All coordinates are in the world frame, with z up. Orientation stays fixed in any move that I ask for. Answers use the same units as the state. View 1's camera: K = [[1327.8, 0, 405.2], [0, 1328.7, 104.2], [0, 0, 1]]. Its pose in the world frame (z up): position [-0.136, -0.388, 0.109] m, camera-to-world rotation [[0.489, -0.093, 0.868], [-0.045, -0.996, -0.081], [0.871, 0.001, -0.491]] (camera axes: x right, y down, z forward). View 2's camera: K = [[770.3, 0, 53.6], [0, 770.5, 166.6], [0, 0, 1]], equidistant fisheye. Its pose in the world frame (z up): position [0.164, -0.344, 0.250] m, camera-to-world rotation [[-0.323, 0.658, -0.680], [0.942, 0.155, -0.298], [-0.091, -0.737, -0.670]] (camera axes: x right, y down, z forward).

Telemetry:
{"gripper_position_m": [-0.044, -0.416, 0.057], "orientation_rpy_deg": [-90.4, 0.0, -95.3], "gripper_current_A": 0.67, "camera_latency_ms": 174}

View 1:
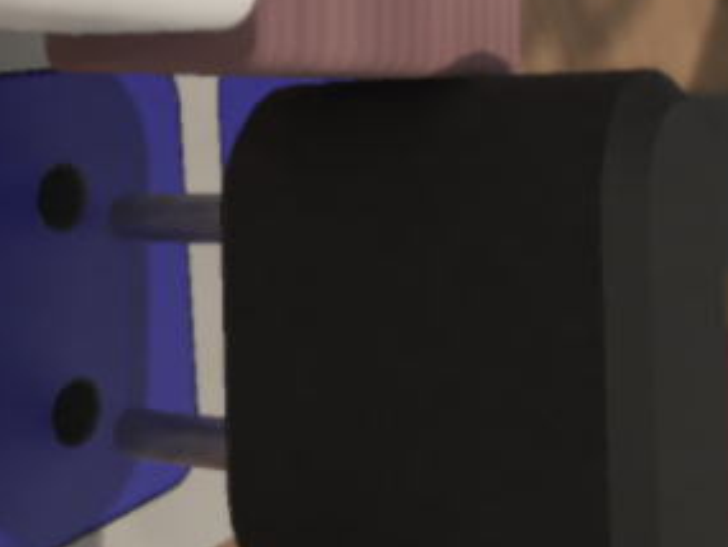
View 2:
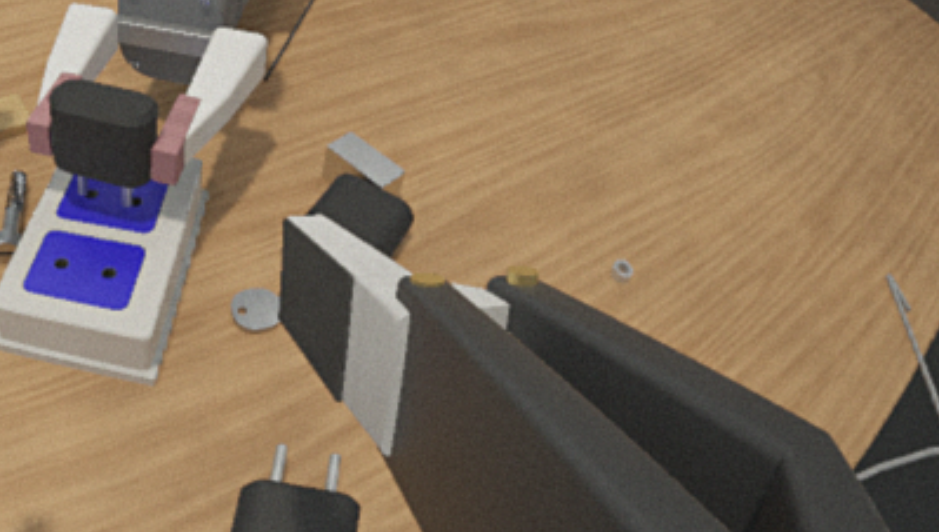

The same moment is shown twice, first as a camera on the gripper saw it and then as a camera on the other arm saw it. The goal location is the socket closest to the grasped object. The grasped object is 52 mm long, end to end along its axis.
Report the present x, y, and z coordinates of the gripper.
[-0.044, -0.416, 0.057]

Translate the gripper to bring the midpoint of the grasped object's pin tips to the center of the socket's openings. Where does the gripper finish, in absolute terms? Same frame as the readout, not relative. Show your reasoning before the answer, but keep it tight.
Now at [-0.044, -0.416, 0.057]
Move by [-0.004, 0.002, -0.003]
x: -0.044 - 0.004 = -0.048
y: -0.416 + 0.002 = -0.414
z: 0.057 - 0.003 = 0.054
Answer: [-0.048, -0.414, 0.054]

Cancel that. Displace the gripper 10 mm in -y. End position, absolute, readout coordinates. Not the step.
[-0.044, -0.426, 0.057]
